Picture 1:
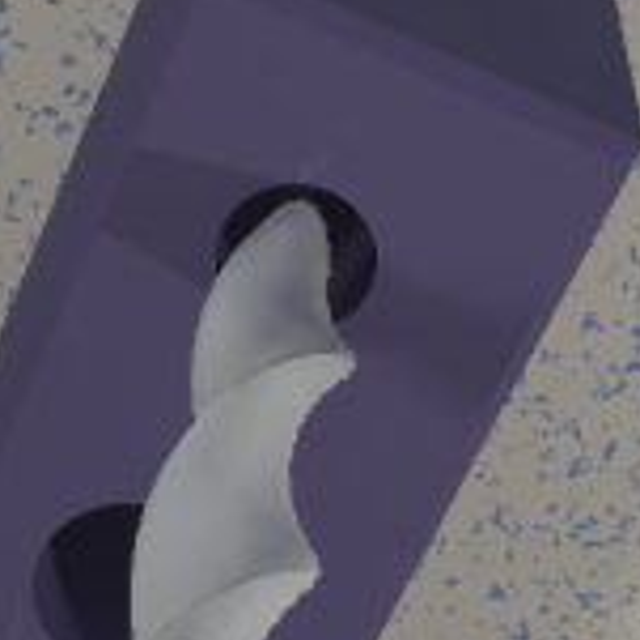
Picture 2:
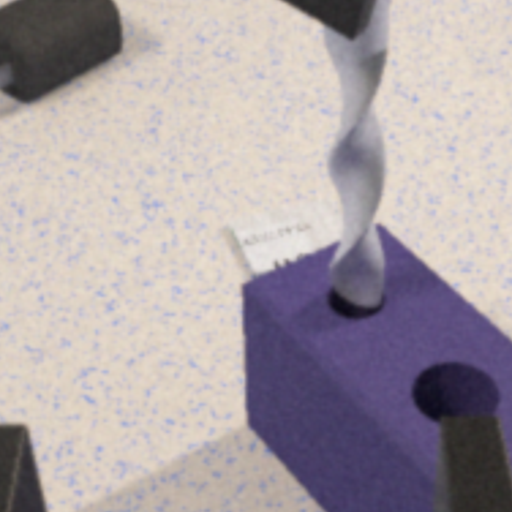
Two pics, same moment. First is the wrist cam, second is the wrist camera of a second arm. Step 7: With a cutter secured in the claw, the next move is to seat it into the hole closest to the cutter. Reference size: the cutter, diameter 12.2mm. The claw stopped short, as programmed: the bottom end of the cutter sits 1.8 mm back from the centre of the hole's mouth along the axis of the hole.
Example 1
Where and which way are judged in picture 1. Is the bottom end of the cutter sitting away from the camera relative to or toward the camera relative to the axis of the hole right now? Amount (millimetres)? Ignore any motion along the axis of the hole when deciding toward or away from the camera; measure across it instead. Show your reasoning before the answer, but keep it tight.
Picture 1: leading end at (293, 270), hole at (296, 259)
Picture 2: leading end at (356, 293), hole at (356, 298)
Let g be the gap along the axis, d the offset away from picture 1's camera, and s the offset to the right in picture 1
s ≈ -0.1 mm
In picture 1 it looks 0.8 mm out along the axis: 0.41 g + 0.91 d = 0.8
In picture 2 it looks 1.2 mm out along the axis: 0.73 g - 0.37 d + 0.57 s = 1.2
Solving: g = 1.8 mm, d = 0.1 mm
So: Away, 0.1 mm

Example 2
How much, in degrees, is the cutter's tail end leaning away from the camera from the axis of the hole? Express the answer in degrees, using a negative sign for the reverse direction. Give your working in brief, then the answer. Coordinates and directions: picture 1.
If it were straight, the cutter would be seen about 25° from end-on
It's seen about 25° from end-on
Its tail end leans 25 - 25 = 0°
So: 0

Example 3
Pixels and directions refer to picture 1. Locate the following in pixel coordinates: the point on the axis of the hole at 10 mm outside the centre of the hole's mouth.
(291, 313)

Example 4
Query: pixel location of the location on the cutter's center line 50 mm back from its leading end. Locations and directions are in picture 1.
(219, 595)

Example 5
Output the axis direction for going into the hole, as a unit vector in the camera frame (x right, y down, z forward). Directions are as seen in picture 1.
[0.02, -0.52, 0.85]

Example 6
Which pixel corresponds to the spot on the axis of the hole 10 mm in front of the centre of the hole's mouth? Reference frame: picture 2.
(357, 264)

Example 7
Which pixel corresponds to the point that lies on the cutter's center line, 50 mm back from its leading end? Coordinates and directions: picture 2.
(356, 109)

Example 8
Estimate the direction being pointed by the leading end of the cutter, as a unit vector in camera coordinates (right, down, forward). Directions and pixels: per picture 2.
[0.01, 0.67, 0.74]

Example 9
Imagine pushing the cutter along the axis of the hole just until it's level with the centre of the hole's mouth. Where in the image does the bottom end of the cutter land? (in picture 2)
(356, 299)

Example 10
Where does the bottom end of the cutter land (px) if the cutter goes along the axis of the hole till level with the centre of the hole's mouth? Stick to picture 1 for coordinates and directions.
(294, 260)
